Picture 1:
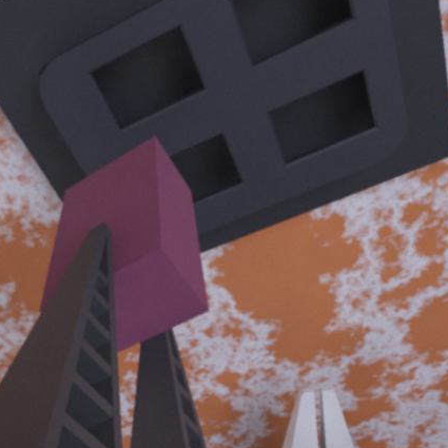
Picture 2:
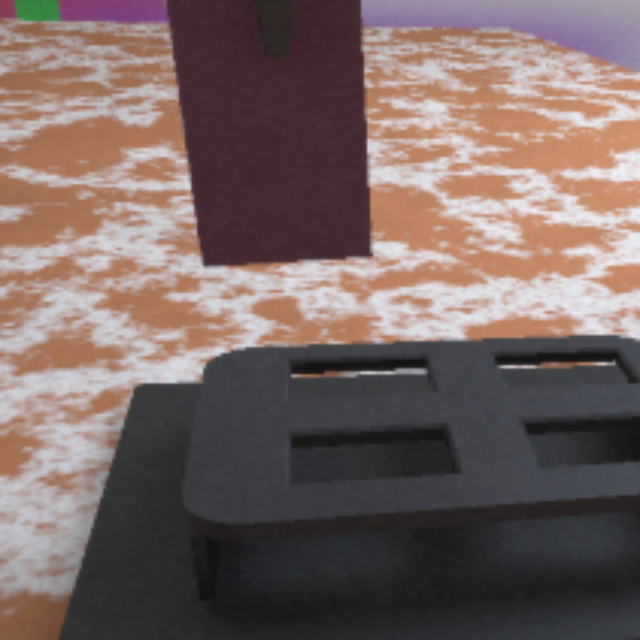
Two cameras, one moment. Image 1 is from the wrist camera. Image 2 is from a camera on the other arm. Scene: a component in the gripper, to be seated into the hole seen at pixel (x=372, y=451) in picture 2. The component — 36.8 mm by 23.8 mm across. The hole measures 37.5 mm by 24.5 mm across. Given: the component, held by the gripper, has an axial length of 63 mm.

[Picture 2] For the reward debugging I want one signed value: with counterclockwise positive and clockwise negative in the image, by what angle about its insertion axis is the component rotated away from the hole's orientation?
7°
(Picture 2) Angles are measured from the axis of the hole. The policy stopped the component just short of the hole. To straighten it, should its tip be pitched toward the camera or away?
Its tip should be pitched toward the camera.
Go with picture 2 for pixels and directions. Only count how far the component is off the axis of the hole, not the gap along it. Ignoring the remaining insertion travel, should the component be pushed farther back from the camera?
No.
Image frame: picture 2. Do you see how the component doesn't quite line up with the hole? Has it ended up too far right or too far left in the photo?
It's ended up too far left.
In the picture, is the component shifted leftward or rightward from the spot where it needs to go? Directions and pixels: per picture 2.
It's shifted leftward.
